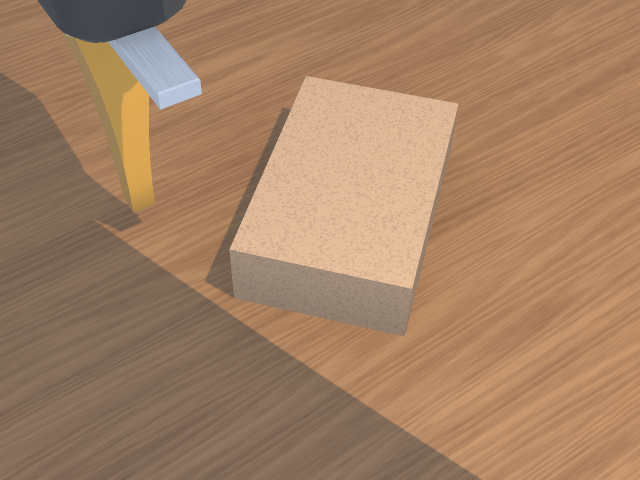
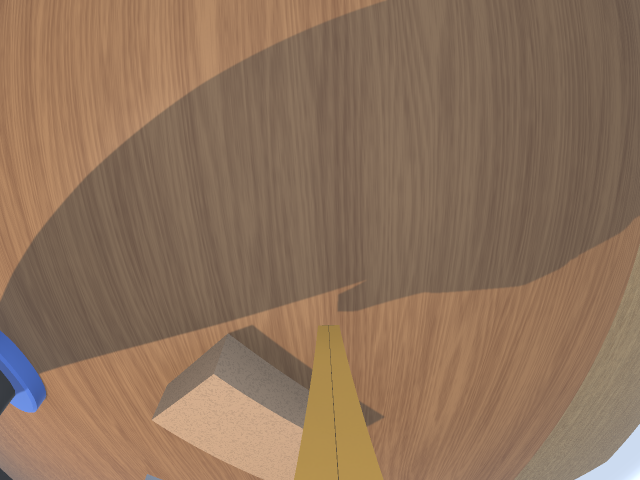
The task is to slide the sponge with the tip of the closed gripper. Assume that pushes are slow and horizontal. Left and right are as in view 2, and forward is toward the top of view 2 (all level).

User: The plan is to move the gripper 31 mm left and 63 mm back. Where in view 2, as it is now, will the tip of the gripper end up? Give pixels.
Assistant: (268, 418)

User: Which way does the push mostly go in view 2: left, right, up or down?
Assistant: down

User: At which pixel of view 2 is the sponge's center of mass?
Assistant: (260, 426)

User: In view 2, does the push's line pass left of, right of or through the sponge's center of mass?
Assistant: Through it

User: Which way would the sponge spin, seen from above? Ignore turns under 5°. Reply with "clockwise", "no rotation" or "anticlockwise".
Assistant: no rotation

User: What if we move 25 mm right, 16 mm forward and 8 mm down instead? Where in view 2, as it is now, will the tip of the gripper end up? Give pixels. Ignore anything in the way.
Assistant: (388, 287)
